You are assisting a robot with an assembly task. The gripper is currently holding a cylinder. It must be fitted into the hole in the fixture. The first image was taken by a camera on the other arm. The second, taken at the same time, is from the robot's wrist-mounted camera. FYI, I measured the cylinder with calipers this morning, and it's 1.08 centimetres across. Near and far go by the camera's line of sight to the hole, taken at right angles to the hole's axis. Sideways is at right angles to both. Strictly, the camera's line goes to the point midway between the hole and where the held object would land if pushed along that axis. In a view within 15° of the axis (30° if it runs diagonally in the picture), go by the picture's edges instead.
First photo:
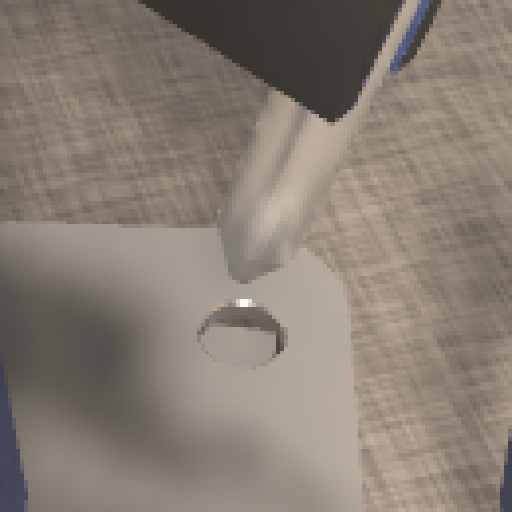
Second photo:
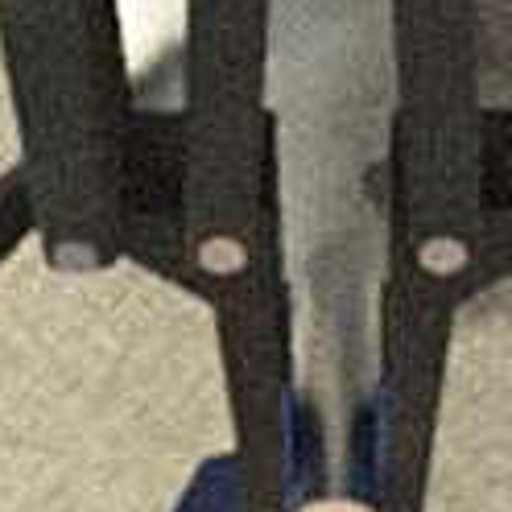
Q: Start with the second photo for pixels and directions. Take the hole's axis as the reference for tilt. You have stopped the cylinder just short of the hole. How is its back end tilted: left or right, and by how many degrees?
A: Right, 17°
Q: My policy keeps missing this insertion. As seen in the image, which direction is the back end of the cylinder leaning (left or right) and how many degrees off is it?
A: Right, 17 degrees
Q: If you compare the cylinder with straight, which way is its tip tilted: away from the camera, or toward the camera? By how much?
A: Toward the camera, 5 degrees
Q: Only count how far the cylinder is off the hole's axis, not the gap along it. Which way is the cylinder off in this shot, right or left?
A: It's off to the left.
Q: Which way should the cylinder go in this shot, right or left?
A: It should go right.
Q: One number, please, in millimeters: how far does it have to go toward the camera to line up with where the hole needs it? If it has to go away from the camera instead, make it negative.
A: +3 mm
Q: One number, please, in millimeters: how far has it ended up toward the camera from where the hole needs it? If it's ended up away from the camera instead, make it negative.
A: -3 mm
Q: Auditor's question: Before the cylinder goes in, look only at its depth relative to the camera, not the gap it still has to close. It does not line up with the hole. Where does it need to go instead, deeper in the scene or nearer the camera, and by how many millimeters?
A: Nearer the camera, 3 mm
